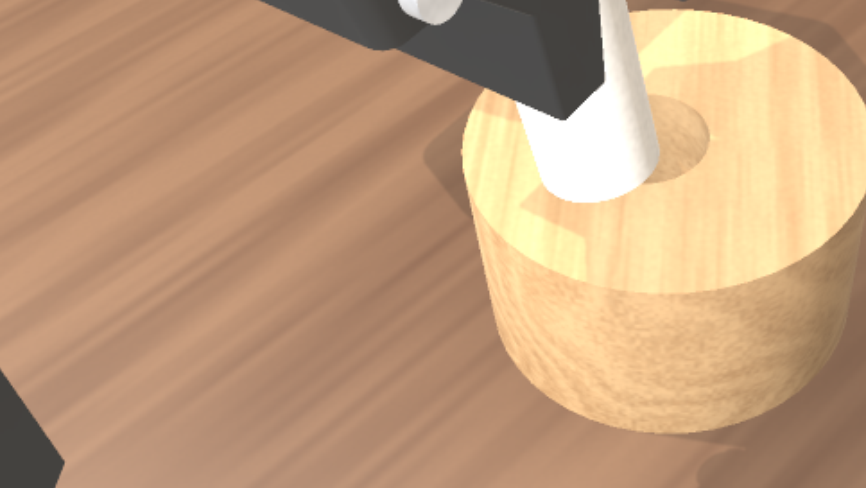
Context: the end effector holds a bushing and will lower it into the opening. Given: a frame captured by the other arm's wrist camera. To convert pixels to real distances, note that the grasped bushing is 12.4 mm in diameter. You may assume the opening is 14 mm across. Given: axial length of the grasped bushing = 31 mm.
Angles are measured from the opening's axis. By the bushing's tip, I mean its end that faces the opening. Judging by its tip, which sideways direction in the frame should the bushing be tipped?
Left
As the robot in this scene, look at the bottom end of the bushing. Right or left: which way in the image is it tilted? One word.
right
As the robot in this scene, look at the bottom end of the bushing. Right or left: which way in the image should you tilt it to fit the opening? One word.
left
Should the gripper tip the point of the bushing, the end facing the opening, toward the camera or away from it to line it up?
Away from it
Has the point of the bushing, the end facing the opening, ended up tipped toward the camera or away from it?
Toward the camera
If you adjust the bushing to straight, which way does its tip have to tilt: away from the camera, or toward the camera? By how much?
Away from the camera, 4 degrees
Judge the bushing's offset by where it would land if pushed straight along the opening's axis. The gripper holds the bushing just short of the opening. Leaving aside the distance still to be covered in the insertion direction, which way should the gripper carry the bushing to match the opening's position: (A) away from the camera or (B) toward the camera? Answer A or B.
A
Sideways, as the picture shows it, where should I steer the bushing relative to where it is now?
Further right
